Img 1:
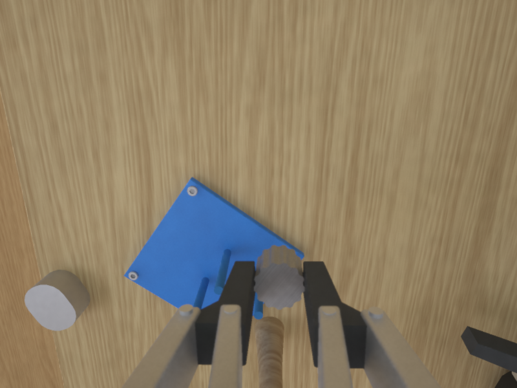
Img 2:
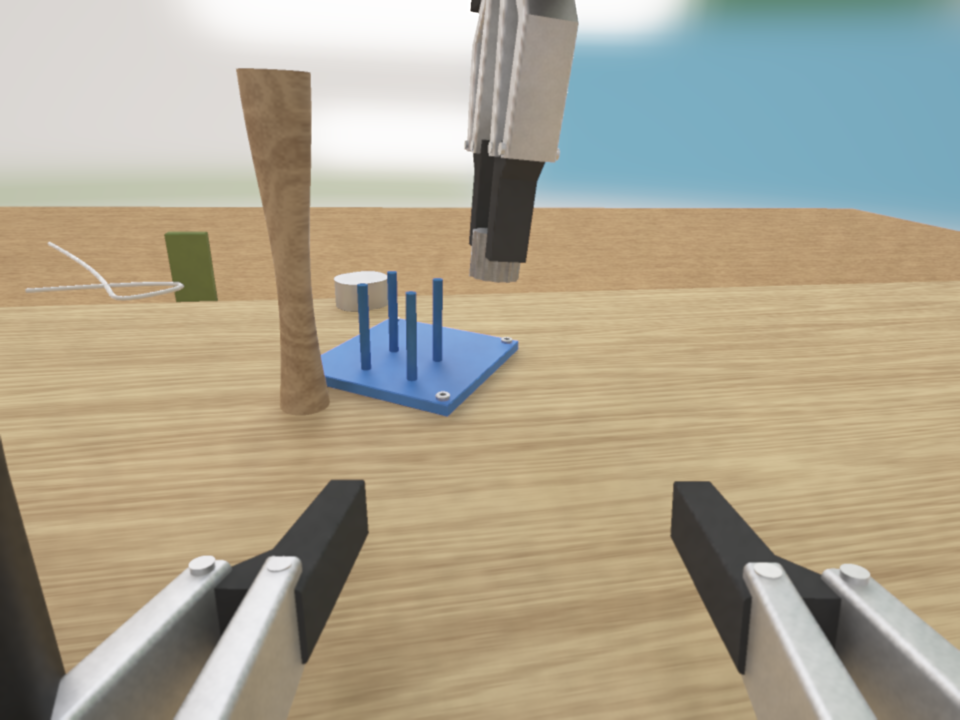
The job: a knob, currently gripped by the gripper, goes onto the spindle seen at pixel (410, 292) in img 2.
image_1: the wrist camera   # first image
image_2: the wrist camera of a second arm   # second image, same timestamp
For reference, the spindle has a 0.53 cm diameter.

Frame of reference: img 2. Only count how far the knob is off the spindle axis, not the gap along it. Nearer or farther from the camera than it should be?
nearer
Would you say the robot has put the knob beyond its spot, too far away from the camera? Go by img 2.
No
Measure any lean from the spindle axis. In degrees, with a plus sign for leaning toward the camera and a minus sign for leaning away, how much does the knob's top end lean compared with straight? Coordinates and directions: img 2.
-3°
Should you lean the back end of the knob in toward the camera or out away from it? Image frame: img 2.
toward
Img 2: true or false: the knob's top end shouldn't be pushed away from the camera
true
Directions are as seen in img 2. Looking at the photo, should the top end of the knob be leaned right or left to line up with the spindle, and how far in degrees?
Left, 4°
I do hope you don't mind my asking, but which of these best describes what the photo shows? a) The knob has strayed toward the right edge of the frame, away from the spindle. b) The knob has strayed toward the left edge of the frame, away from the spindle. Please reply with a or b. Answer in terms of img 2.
a
